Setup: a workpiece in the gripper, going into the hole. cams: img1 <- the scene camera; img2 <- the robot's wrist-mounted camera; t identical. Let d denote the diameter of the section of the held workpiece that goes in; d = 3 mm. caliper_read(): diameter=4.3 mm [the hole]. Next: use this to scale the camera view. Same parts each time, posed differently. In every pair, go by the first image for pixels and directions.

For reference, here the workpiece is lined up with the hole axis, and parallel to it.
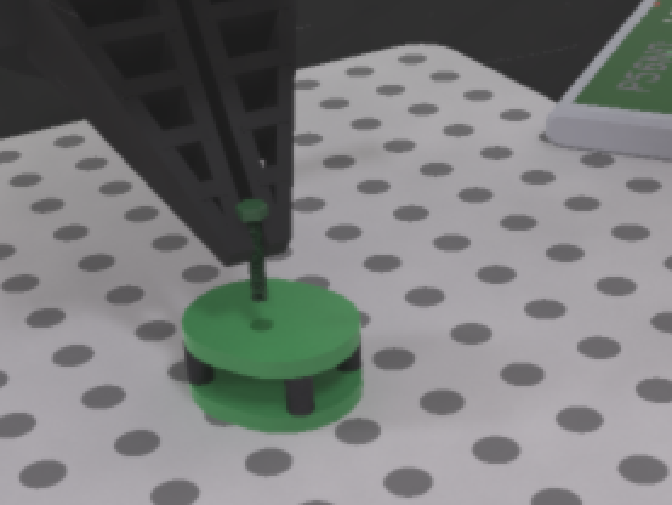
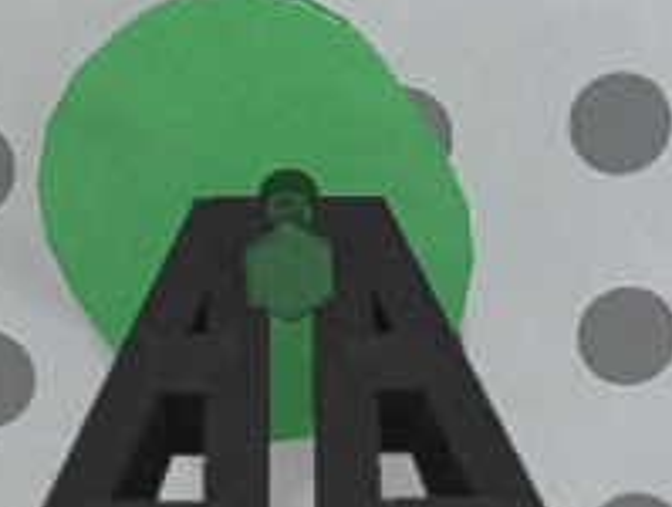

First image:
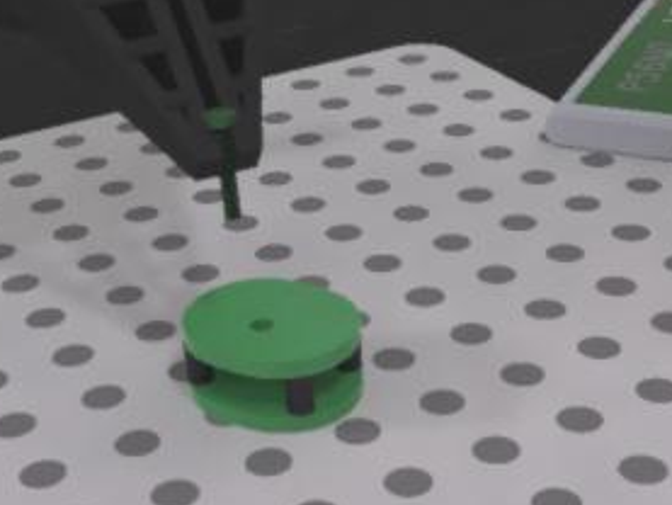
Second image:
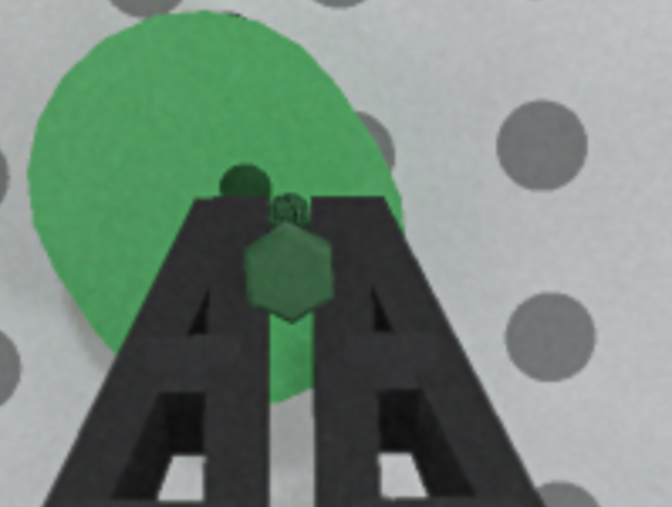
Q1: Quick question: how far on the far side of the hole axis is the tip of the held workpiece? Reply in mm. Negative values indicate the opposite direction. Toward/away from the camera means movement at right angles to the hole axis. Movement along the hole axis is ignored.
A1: -1.3
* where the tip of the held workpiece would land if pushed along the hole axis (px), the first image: [244, 330]
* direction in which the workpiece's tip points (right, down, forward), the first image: [0.10, 0.88, 0.46]
